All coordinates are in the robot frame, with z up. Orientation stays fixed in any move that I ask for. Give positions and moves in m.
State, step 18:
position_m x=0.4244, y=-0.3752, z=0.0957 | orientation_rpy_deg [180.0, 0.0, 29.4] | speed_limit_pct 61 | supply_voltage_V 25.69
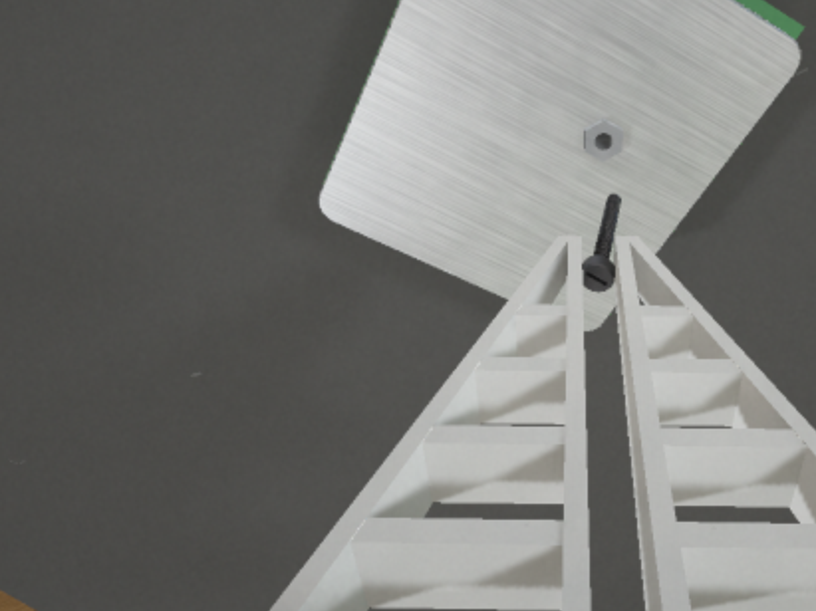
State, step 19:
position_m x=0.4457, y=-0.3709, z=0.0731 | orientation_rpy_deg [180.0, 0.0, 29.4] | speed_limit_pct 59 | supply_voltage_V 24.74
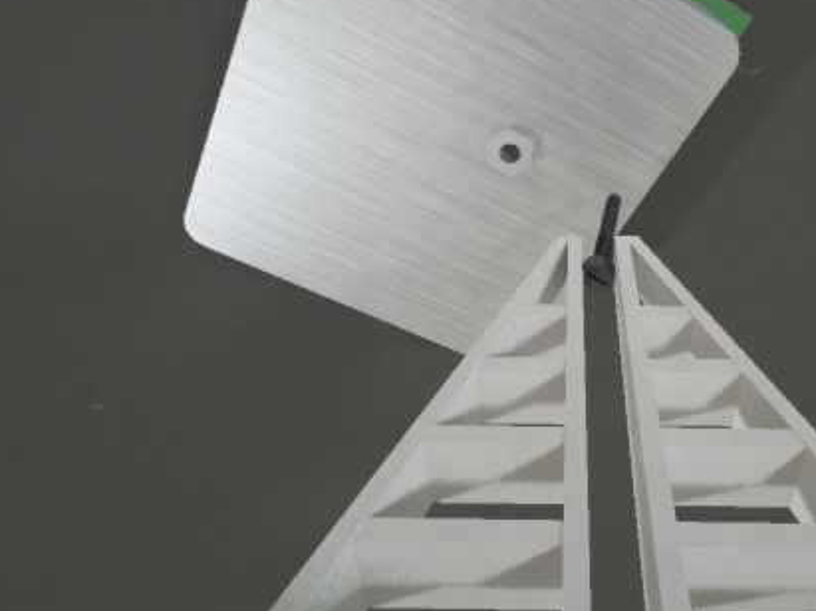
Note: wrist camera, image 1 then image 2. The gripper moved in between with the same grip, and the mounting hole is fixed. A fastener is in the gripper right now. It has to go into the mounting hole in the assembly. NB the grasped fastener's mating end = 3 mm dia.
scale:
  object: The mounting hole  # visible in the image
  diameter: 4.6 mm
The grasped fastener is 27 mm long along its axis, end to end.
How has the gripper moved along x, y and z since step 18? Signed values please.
x=0.0213, y=0.0043, z=-0.0226

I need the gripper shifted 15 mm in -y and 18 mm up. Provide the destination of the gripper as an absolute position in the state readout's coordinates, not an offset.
x=0.4457, y=-0.3859, z=0.0911
